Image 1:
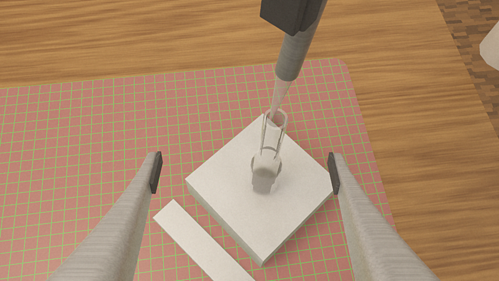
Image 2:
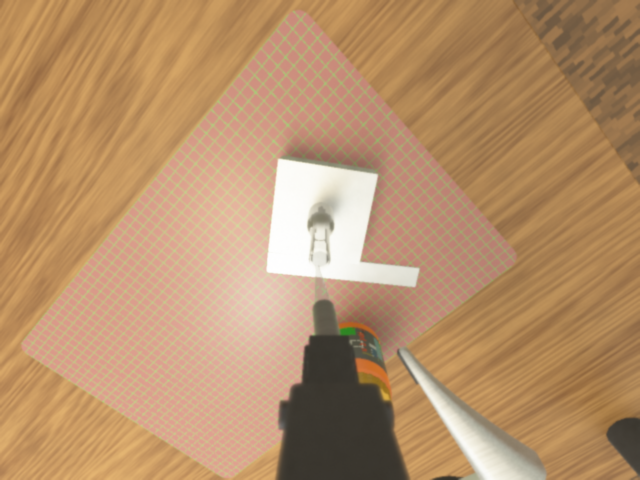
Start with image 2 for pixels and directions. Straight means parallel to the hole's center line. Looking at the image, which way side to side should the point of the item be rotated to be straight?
Right
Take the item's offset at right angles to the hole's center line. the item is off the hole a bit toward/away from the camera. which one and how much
away, 2.6 mm
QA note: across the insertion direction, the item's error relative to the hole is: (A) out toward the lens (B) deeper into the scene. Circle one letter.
B
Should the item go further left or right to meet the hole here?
right
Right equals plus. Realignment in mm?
1.3 mm
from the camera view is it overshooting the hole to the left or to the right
to the left
